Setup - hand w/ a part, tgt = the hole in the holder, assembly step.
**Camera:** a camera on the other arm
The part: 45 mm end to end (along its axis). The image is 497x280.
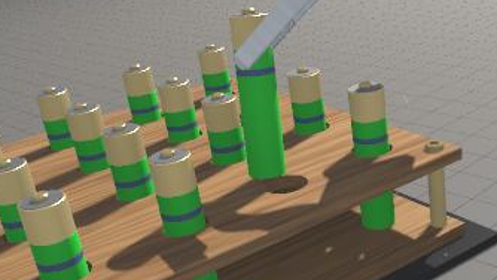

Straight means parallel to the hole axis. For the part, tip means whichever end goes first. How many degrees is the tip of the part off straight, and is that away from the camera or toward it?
7°, toward the camera

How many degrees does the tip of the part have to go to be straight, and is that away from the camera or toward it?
7°, away from the camera

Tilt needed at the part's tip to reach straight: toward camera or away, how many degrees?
Away, 7°

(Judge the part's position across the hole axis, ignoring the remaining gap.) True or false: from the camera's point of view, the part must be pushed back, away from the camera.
False

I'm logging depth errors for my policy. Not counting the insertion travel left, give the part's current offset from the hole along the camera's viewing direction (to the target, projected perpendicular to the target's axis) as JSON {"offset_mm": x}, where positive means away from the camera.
{"offset_mm": 4.7}

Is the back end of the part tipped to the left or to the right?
right

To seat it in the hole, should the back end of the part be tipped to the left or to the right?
left

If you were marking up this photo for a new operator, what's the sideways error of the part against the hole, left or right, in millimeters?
Left, 4.5 mm

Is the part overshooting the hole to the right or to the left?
left

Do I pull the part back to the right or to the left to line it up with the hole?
right
